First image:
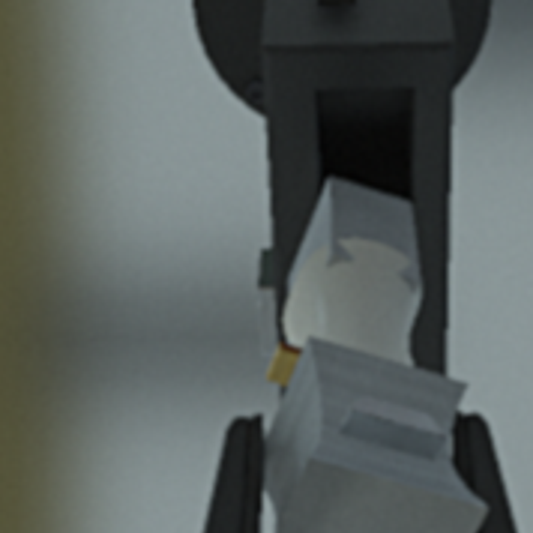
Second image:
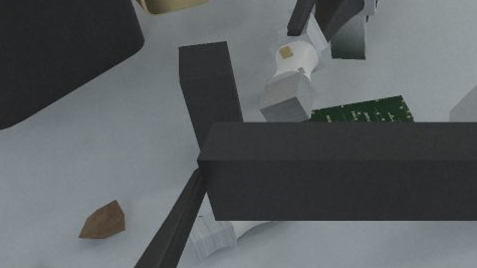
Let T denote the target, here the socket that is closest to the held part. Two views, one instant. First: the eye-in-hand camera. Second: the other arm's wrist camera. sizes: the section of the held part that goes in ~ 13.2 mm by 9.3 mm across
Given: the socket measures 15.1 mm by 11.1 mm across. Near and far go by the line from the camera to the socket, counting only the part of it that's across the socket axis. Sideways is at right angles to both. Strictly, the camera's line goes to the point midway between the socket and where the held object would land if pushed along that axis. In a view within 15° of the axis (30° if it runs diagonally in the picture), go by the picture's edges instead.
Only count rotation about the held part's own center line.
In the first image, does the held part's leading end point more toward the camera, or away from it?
Away
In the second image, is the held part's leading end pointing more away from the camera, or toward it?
Toward
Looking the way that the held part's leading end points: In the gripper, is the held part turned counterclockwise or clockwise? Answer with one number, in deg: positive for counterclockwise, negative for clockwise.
-21
